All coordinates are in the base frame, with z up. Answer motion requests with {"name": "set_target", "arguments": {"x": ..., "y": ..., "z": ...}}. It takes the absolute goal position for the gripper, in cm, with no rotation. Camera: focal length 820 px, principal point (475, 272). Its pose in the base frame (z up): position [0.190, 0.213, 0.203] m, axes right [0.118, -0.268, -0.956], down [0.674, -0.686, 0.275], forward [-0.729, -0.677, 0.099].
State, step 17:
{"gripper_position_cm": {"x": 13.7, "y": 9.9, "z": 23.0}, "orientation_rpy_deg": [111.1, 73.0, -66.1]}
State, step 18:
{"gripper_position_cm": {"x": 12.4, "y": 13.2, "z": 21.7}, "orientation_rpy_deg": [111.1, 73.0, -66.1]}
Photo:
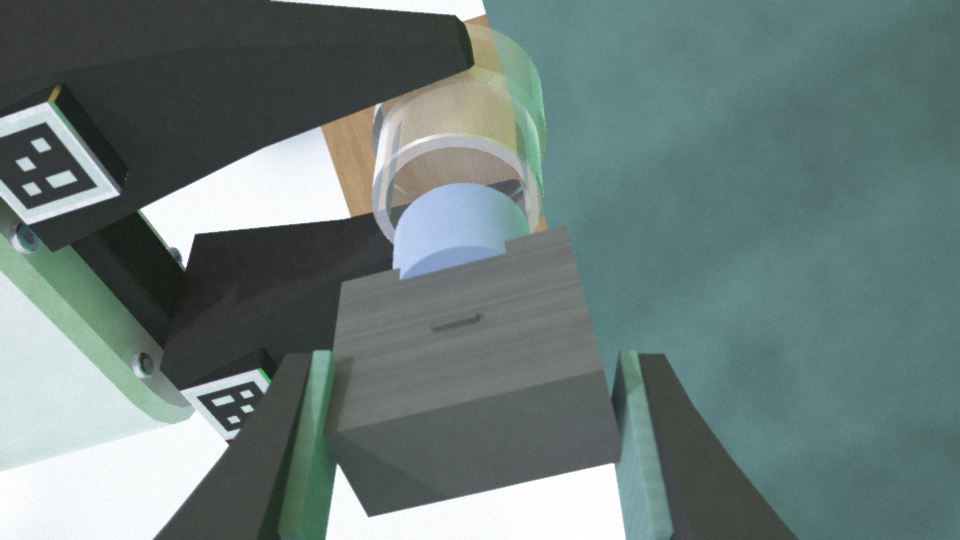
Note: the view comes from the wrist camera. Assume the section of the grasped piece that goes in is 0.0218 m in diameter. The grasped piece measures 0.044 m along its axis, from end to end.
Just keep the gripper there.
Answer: {"name": "set_target", "arguments": {"x": 12.4, "y": 13.2, "z": 21.7}}
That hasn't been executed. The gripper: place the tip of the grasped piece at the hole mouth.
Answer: {"name": "set_target", "arguments": {"x": 12.0, "y": 13.5, "z": 21.6}}
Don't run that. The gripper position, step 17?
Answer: {"x": 13.7, "y": 9.9, "z": 23.0}
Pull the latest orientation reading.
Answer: [111.1, 73.0, -66.1]
